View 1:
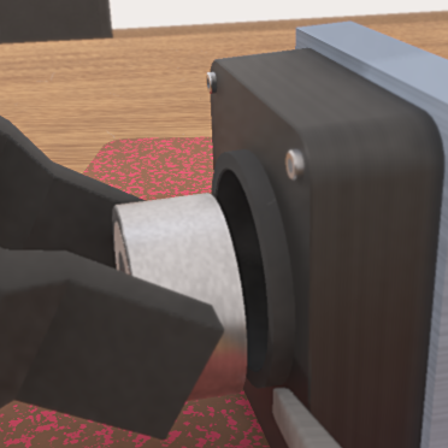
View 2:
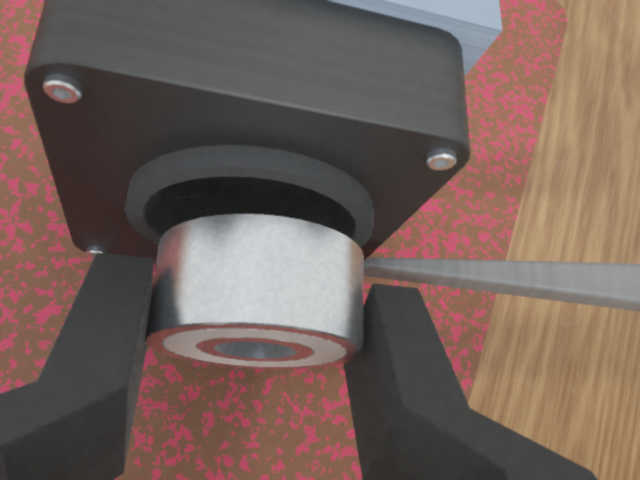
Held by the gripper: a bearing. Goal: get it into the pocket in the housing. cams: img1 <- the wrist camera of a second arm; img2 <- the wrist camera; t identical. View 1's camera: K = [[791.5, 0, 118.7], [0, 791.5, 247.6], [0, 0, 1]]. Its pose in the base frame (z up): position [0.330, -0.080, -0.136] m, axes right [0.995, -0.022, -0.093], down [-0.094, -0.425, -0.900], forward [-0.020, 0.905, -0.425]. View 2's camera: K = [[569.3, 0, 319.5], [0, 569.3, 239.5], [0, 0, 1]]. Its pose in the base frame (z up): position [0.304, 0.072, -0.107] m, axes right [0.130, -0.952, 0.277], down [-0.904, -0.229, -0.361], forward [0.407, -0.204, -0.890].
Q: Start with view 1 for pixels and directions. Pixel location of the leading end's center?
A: (219, 292)
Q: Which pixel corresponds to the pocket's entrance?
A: (238, 269)
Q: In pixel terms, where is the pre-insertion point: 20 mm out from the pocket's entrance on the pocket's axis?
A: (140, 283)
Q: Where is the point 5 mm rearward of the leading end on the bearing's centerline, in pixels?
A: (195, 296)
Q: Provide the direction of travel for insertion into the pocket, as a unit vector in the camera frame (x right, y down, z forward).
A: [0.99, -0.14, 0.07]
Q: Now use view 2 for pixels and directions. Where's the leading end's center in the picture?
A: (262, 257)
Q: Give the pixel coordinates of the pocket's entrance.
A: (251, 227)
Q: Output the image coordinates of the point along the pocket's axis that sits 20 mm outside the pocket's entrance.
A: (242, 327)
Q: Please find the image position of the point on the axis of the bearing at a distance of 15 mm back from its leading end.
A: (257, 330)
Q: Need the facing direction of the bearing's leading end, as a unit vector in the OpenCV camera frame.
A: [0.03, -0.92, 0.38]
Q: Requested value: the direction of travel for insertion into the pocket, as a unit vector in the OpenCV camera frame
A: [0.03, -0.92, 0.38]
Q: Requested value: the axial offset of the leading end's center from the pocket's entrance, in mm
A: 4.7 mm
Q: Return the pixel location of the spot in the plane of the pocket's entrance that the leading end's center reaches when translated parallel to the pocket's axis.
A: (264, 235)
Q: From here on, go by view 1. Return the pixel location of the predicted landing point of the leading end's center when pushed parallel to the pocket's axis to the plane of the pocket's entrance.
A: (242, 289)
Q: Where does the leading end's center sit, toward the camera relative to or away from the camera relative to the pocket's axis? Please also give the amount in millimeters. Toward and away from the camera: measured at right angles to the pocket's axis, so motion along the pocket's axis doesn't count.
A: toward, 1.4 mm
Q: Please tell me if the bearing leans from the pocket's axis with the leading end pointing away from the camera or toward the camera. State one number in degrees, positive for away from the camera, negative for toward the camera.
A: 0
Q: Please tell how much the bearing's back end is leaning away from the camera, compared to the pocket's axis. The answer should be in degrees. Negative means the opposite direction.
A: 0
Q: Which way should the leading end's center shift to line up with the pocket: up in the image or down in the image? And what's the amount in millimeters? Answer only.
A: up, 4.0 mm
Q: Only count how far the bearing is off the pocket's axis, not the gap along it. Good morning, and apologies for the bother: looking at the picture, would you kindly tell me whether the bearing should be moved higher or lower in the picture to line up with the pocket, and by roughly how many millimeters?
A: Higher, by 4.0 mm
